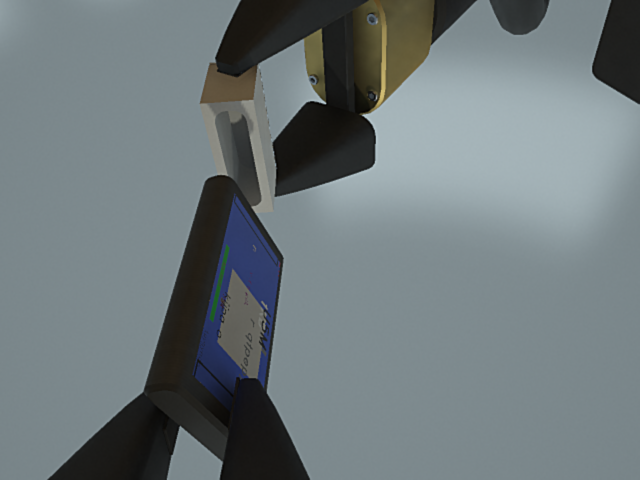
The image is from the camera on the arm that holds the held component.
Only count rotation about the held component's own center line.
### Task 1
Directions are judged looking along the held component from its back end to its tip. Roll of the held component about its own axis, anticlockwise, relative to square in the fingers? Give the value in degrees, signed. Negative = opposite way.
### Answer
20

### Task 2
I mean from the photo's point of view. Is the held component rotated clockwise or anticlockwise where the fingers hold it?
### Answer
Anticlockwise

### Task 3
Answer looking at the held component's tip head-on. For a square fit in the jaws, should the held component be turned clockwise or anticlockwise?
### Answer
Anticlockwise

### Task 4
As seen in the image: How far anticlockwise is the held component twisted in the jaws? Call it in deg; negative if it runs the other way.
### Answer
20
